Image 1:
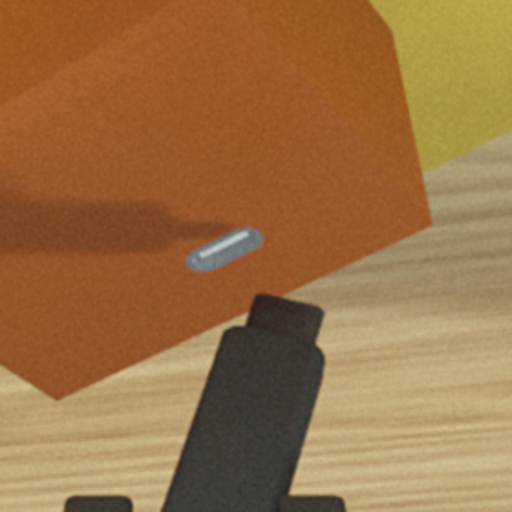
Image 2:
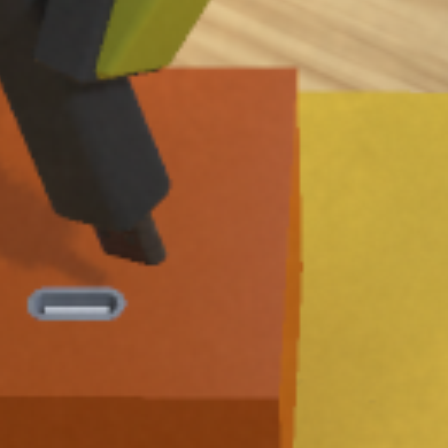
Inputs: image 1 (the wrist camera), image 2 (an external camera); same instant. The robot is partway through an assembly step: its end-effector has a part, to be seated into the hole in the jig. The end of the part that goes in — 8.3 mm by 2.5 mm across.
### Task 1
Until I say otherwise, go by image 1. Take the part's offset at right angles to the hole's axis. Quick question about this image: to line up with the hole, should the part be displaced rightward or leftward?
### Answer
It should be displaced leftward.
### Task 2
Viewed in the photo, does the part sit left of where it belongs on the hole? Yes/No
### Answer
No
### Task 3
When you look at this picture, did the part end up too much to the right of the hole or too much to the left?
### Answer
right
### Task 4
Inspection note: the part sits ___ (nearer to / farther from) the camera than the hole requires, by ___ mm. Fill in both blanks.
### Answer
Nearer to, 2 mm
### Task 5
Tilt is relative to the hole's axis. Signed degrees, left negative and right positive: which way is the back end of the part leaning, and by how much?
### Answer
-20.1°
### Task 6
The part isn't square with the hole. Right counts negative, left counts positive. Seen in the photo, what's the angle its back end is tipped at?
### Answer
20.1°
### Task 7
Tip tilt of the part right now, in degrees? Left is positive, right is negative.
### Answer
-20.1°
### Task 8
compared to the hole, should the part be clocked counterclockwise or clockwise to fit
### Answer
counterclockwise
